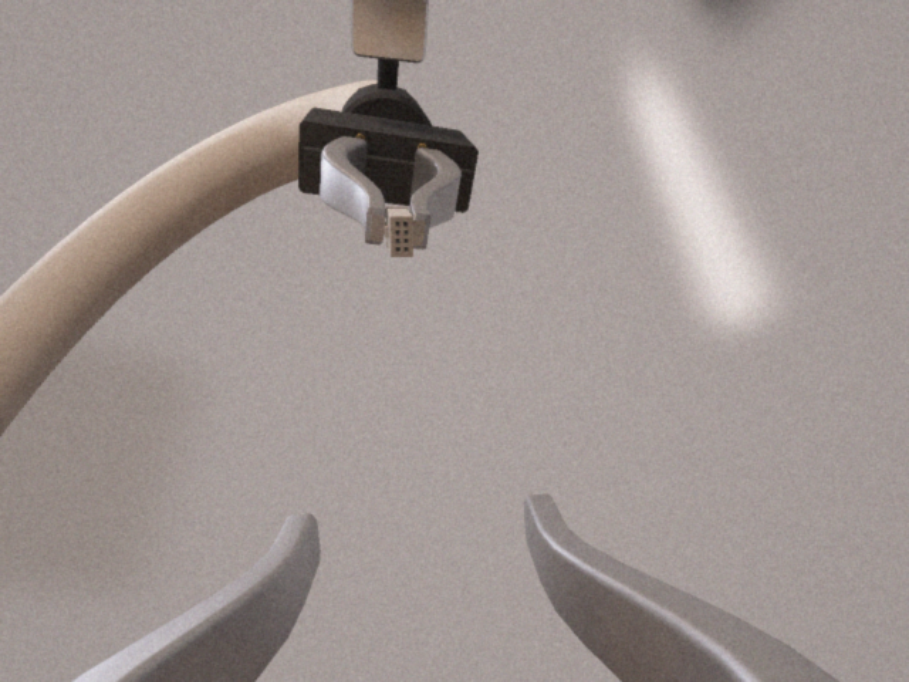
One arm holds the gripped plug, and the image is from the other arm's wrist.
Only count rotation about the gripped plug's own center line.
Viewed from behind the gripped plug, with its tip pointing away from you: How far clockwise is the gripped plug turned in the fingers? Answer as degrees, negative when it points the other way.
7

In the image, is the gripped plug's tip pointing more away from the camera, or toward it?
Toward
